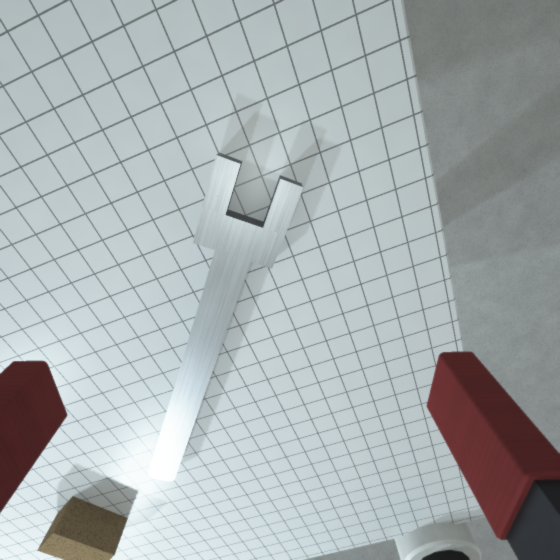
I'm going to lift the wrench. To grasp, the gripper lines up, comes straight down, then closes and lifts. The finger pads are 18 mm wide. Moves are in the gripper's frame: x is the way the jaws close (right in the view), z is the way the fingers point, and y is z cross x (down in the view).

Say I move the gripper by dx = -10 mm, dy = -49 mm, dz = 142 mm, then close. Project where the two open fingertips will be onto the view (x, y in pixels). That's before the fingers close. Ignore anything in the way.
[153, 156] and [330, 154]

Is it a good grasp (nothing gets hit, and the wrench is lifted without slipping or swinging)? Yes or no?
No

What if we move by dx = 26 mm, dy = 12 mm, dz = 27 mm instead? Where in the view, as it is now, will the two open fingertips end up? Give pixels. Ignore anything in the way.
[179, 360] and [463, 354]
